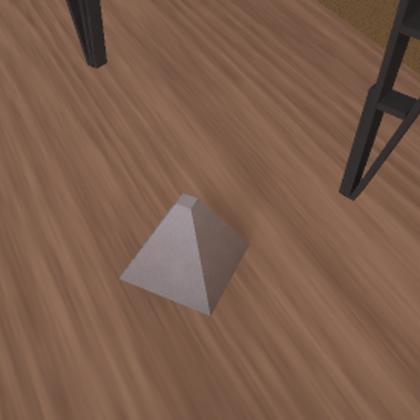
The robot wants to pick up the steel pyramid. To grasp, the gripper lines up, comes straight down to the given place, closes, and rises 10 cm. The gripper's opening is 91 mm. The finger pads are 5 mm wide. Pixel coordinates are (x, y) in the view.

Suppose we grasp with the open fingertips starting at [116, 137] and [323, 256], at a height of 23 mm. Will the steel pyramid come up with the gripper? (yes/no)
no
